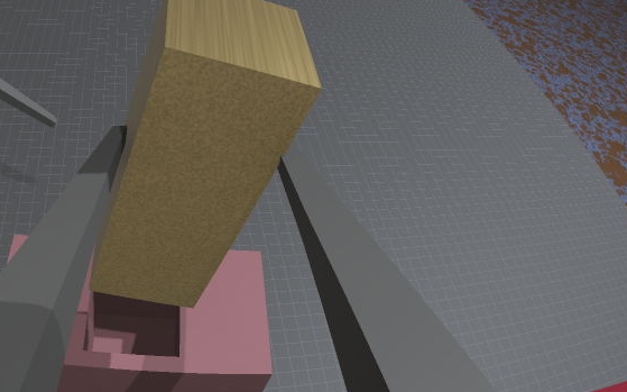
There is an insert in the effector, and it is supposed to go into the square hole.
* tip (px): (144, 256)
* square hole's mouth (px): (133, 313)
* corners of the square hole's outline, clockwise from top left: (92, 271), (180, 277), (179, 357), (82, 350)
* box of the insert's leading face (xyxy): [88, 208, 193, 308]
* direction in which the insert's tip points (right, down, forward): [-0.29, 0.72, 0.63]
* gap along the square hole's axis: 48.2 mm
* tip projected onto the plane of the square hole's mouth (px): (141, 319)
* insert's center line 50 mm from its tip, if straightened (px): (149, 160)
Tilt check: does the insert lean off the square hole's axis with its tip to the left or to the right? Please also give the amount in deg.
left, 12°
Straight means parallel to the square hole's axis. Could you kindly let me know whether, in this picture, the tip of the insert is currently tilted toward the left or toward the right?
The tip is tilted toward the left.
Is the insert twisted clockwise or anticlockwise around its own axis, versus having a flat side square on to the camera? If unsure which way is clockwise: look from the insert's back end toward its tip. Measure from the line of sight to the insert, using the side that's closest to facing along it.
anticlockwise
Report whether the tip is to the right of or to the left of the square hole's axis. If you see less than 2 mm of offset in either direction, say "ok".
right
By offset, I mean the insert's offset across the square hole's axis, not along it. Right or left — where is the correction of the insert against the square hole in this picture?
Left
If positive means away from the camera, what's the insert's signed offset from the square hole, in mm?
-3.0 mm
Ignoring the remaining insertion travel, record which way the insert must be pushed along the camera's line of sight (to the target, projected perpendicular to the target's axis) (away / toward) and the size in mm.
Away, 3.0 mm
